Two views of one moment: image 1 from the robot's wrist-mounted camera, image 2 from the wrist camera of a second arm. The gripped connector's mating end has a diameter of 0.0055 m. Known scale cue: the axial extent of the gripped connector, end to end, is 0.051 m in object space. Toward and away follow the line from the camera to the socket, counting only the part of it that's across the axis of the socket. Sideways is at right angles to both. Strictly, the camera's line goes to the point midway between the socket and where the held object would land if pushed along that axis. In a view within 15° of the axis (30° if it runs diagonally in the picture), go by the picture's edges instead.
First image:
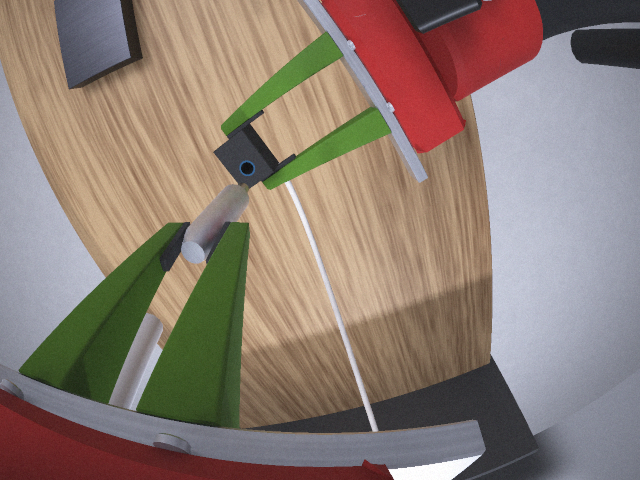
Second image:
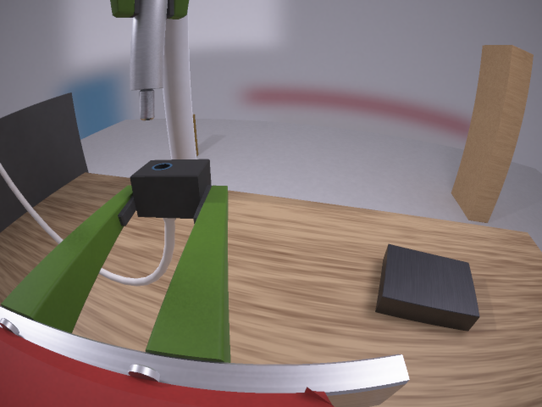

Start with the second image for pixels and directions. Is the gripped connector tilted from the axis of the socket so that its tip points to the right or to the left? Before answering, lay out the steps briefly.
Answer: Tip at [147, 120]
30 mm back along its center line: [148, 36]
If it were straight, that would be at [143, 36]
The difference has a component of 4.5 px to the right
At about 2.88 px/mm, that's 4.5 / 2.88 = 1.6 mm
Its tail end leans asin(1.6 / 30) = 3° that way, so its tip points to the left
So: left

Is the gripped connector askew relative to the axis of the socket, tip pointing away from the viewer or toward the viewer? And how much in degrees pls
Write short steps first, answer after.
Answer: If it were straight, the gripped connector would be seen about 83° from end-on
It's seen about 85° from end-on
Its tail end leans 85 - 83 = 2° away from the viewer, so its tip points toward the viewer
So: toward, 2°
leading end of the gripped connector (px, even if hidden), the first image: [243, 188]
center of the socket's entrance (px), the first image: [247, 168]
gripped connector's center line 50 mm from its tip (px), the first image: [193, 251]
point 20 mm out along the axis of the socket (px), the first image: [236, 183]
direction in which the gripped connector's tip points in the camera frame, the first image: [0.09, -0.51, 0.86]
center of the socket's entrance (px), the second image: [162, 166]
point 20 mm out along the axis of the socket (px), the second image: [156, 112]
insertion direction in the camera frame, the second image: [-0.02, 0.90, 0.44]
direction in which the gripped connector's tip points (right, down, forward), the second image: [-0.05, 0.92, 0.40]
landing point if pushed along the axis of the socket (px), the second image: [152, 166]
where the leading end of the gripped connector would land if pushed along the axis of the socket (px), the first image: [252, 174]
